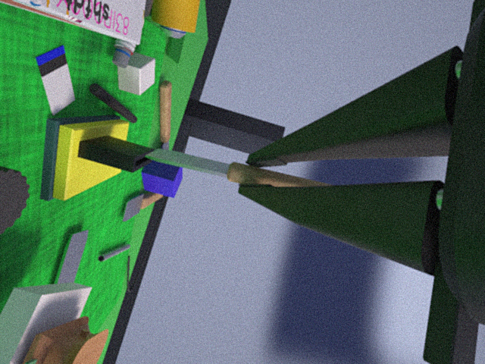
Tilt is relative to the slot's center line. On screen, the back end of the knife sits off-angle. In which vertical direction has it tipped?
Up

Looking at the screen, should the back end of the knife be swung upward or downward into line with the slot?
downward

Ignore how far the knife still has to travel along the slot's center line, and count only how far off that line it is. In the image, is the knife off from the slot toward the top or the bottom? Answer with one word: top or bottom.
top

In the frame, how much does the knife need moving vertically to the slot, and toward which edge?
6.1 mm, toward the bottom edge

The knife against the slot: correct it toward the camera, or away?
away

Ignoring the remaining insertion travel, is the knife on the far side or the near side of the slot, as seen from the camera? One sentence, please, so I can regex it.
It is on the near side.
